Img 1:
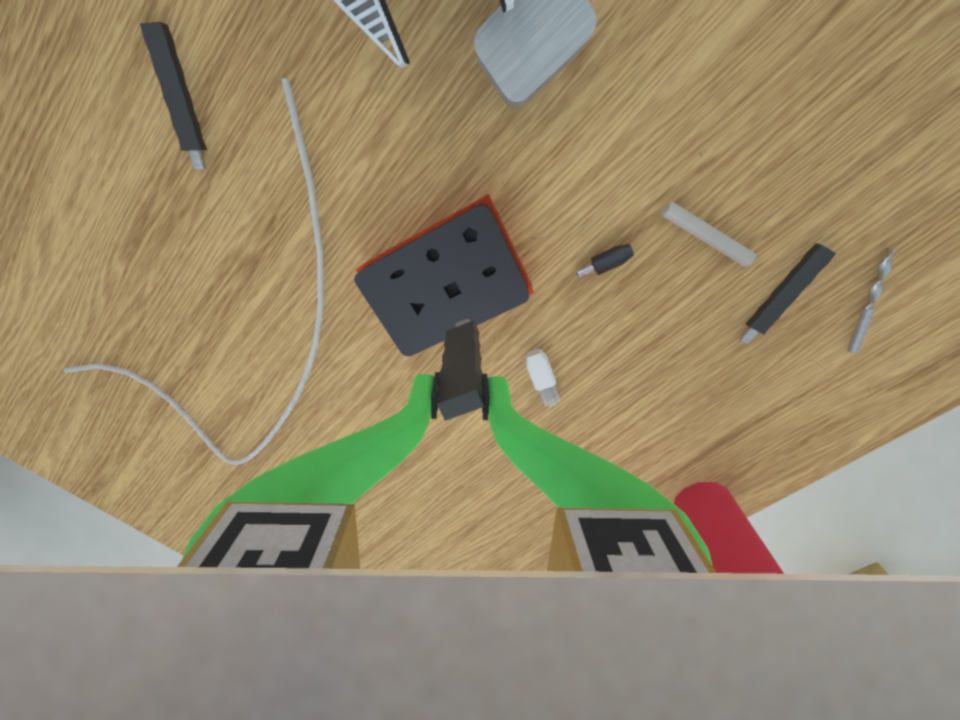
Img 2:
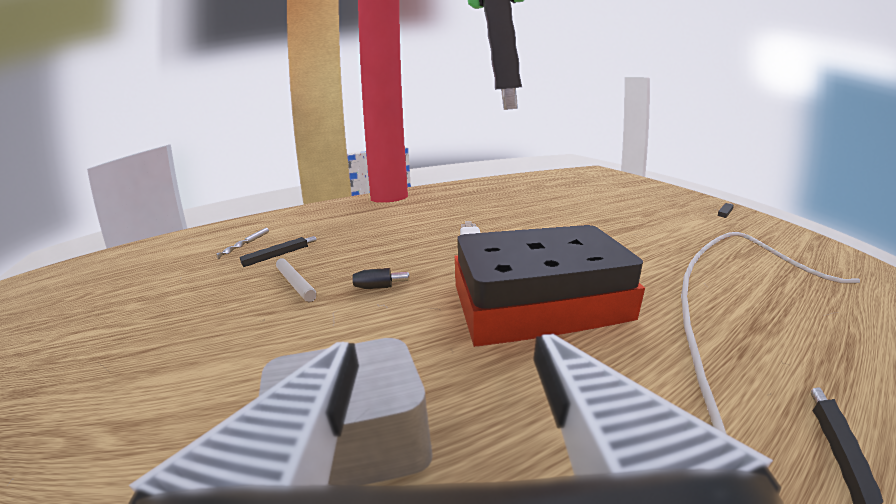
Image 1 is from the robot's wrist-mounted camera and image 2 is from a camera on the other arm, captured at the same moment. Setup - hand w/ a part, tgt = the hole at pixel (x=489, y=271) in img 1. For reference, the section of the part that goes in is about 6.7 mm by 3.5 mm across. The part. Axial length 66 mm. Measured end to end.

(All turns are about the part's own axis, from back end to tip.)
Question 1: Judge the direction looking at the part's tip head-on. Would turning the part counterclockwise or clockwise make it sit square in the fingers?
Counterclockwise

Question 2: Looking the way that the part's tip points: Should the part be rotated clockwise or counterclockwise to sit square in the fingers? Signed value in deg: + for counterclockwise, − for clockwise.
-25
